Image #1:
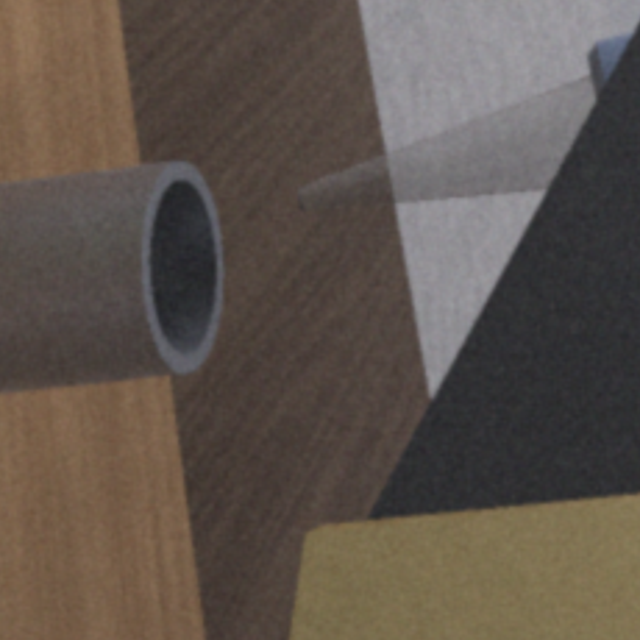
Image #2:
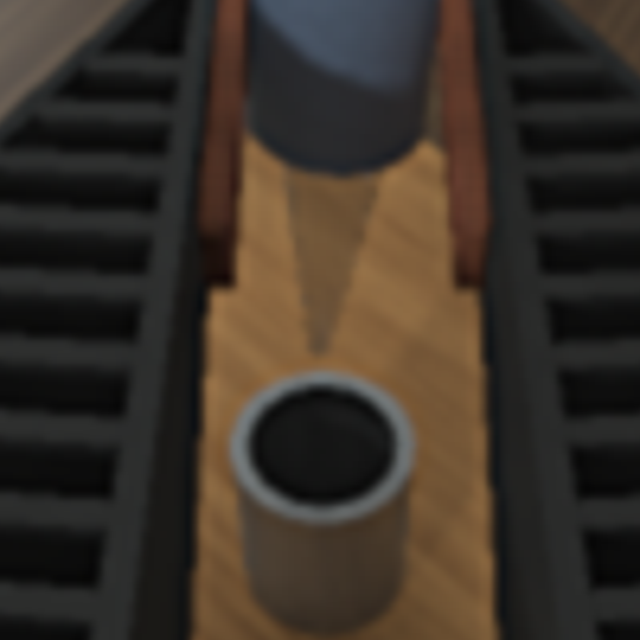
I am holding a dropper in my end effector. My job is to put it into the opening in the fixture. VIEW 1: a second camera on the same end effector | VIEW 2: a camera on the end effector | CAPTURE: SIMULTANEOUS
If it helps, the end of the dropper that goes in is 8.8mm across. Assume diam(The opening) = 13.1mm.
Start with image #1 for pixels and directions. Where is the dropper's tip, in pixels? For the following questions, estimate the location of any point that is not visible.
(299, 200)

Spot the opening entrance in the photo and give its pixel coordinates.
(184, 265)

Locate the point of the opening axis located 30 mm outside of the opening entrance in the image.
(560, 221)

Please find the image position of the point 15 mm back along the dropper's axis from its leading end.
(485, 156)

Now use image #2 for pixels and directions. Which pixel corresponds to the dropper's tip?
(318, 350)

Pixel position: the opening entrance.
(322, 444)

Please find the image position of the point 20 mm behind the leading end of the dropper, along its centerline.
(331, 175)

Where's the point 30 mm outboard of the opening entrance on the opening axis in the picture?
(318, 247)

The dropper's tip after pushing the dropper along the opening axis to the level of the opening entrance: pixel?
(319, 401)

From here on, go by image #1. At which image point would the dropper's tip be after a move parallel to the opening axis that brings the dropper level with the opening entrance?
(195, 212)

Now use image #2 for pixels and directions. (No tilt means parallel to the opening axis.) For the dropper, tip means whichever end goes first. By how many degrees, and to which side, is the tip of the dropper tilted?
3.8° to the left

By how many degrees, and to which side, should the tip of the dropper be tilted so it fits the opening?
3.8° to the right

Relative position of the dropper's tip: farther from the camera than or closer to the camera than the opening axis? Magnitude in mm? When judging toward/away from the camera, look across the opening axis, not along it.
4.7 mm farther

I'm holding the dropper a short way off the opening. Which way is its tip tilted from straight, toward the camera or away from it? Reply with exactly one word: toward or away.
toward
